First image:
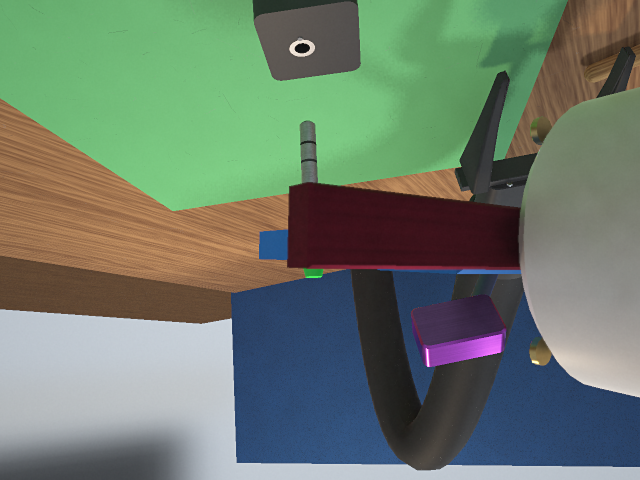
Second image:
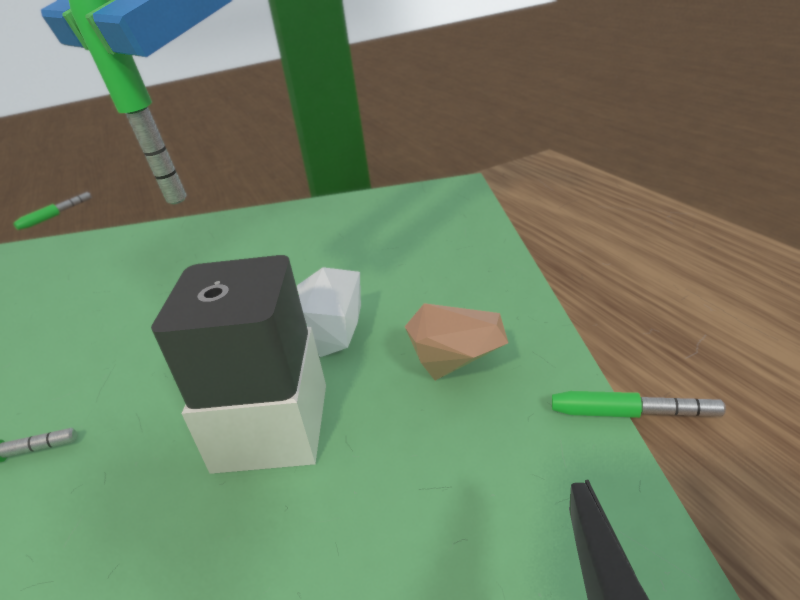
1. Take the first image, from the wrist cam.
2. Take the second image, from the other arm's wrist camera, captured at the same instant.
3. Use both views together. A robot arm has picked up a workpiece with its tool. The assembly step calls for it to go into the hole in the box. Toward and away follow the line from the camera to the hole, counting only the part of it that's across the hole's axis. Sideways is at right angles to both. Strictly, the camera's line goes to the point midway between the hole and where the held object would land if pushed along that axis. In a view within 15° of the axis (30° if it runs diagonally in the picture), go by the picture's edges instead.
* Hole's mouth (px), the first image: (302, 48)
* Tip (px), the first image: (307, 123)
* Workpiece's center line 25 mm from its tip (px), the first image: (309, 182)
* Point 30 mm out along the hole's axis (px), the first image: (307, 111)
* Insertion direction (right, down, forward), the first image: [-0.08, -0.96, 0.28]
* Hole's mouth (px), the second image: (213, 292)
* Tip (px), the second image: (177, 200)
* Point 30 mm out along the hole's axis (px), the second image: (185, 215)
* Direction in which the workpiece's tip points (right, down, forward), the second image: [0.16, 0.78, 0.61]
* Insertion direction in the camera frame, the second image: [0.11, 0.82, 0.56]
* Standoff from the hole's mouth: 0.035 m
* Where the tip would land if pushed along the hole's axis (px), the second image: (211, 293)
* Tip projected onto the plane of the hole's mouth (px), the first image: (300, 48)

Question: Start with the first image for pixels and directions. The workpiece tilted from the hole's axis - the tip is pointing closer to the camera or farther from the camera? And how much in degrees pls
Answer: 4 degrees closer

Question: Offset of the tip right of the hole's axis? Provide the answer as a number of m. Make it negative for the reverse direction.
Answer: -0.001

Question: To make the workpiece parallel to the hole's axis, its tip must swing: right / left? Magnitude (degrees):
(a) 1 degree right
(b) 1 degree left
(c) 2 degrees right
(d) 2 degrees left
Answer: d

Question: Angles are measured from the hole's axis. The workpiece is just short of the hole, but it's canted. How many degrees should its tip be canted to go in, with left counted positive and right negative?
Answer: +2°
